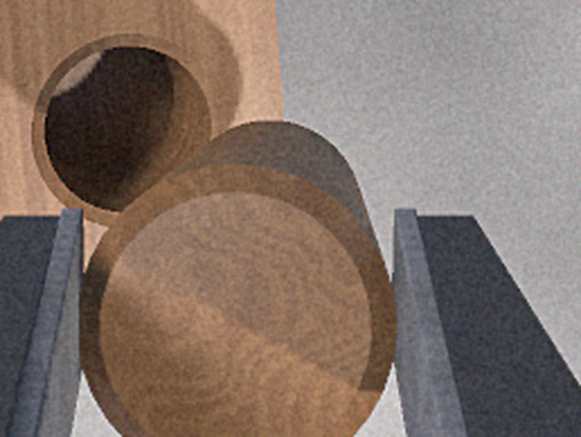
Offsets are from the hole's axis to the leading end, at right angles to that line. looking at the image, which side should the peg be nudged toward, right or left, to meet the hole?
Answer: left
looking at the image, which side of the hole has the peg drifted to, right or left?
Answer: right
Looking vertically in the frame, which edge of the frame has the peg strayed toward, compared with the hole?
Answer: The bottom edge
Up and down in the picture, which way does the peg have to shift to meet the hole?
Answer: Up
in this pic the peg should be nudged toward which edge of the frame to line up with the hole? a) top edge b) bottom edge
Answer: a
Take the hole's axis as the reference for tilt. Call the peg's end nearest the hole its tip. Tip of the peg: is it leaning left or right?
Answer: Right.
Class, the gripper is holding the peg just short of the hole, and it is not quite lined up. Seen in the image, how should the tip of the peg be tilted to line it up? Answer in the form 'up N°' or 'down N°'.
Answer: up 6°
